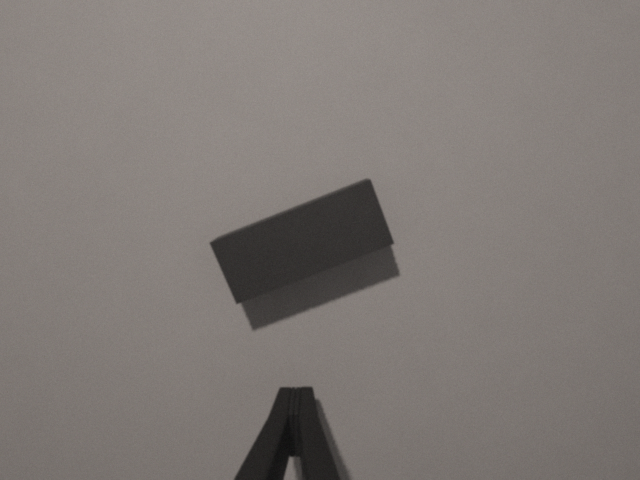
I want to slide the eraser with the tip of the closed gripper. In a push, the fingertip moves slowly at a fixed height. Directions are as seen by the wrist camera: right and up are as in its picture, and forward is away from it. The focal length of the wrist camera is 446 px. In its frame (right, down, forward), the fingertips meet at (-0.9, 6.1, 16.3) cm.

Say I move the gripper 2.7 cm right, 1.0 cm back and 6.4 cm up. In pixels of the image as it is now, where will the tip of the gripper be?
(374, 232)

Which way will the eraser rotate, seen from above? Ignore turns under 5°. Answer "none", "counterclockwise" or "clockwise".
counterclockwise
